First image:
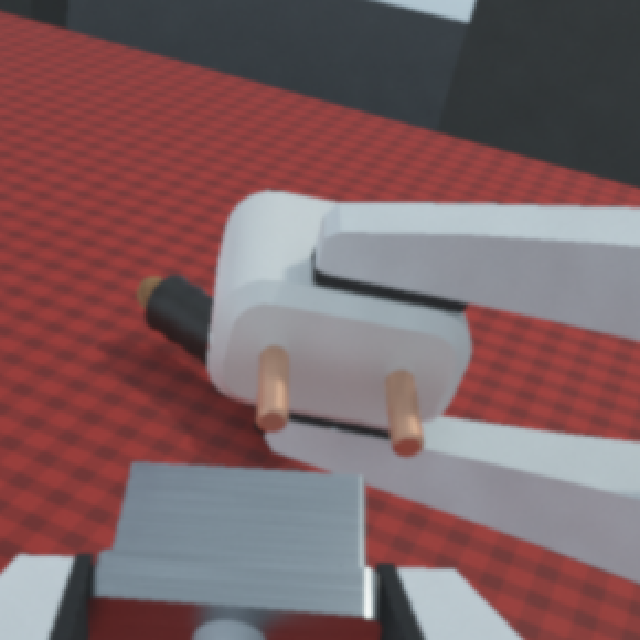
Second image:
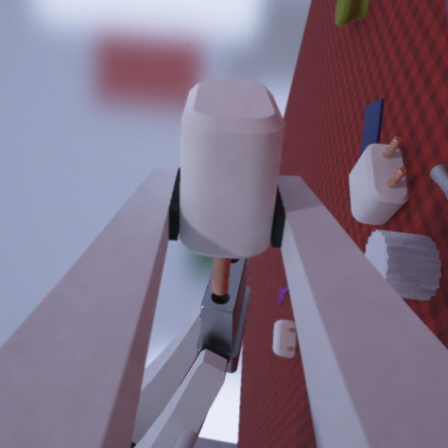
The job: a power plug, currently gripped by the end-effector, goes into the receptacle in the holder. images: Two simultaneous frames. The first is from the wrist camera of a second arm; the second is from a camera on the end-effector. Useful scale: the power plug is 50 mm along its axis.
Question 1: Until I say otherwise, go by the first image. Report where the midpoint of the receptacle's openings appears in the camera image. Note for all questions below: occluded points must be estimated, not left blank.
(245, 496)

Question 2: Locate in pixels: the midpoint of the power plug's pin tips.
(340, 434)

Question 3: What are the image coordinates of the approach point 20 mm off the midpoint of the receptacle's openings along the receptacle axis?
(256, 399)

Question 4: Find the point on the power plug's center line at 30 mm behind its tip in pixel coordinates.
(334, 318)

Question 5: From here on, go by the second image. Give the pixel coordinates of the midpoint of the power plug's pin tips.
(219, 267)

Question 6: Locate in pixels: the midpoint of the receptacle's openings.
(226, 276)

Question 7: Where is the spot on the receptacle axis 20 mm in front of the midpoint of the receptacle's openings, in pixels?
(227, 224)

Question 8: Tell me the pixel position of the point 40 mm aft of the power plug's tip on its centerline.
(229, 134)

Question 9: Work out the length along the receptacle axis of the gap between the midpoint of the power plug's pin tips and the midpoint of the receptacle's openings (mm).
13.4 mm

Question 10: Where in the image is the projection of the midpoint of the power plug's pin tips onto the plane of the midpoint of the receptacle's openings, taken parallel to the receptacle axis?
(219, 303)

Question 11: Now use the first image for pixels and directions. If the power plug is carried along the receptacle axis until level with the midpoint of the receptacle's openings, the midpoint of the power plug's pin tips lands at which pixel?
(339, 502)

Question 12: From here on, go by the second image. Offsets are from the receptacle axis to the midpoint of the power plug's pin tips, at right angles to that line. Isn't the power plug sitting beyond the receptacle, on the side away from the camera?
No

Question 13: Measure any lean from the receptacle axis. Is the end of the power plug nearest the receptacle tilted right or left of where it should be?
left

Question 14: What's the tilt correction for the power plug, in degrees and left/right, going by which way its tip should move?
3° right

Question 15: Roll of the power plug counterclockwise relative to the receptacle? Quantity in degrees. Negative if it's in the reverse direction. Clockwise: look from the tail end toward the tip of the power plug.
11

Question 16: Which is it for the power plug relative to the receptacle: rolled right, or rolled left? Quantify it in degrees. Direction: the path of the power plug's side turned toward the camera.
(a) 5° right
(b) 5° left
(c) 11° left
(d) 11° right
d

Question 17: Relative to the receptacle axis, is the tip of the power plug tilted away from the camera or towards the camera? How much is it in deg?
Towards, 2°

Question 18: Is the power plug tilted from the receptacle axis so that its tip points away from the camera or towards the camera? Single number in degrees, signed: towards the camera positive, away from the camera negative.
2

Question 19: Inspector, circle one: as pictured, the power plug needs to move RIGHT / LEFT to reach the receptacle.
Right

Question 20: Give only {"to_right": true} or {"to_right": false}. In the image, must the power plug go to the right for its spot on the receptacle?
{"to_right": true}

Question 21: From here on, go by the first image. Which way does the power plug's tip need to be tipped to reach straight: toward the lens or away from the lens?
Away from the lens, by 2°.
